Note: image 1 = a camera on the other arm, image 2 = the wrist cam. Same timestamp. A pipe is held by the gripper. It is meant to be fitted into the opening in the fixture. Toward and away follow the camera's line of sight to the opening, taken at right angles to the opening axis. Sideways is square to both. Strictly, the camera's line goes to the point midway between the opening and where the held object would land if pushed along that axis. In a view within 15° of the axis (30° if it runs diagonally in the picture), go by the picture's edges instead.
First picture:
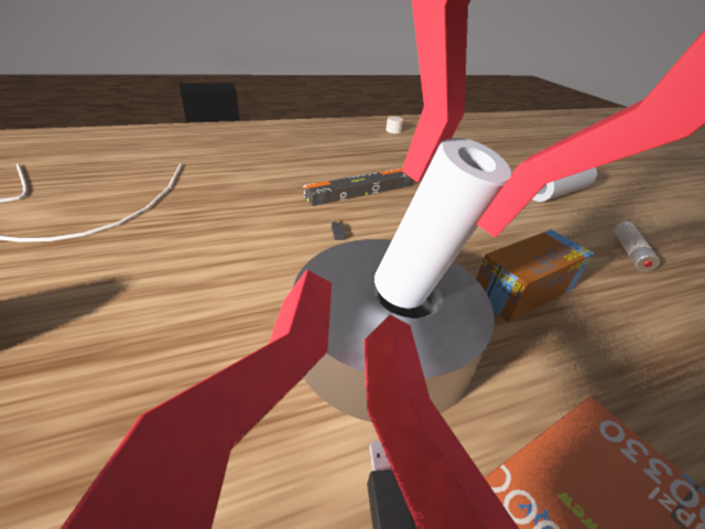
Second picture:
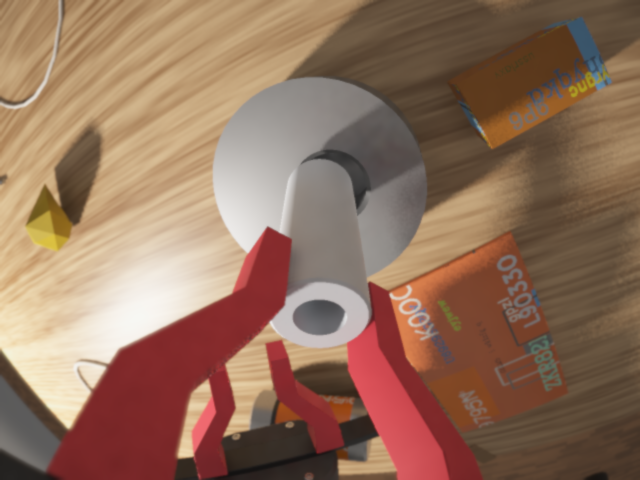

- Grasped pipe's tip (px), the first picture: (401, 284)
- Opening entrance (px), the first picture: (408, 293)
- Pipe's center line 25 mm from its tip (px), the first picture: (422, 249)
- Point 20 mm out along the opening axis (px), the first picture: (416, 261)
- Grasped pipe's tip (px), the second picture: (319, 189)
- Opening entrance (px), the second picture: (331, 187)
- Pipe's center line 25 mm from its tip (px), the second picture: (319, 221)
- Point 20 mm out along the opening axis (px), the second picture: (322, 204)
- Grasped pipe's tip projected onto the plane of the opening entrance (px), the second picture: (322, 185)
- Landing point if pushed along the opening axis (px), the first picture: (399, 291)

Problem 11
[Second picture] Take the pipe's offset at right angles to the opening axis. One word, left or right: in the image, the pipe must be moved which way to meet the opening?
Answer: right

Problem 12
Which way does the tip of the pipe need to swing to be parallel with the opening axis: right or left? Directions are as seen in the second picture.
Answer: Right

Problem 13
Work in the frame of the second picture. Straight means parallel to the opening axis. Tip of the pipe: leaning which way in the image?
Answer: Left

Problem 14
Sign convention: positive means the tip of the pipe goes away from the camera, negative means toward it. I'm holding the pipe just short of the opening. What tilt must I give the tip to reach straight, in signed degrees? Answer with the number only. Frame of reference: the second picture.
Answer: 2

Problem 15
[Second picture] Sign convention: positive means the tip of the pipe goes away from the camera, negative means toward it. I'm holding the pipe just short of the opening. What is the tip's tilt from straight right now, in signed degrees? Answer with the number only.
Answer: -2

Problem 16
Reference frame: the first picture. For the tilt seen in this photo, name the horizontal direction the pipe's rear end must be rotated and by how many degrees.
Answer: Left, 13°
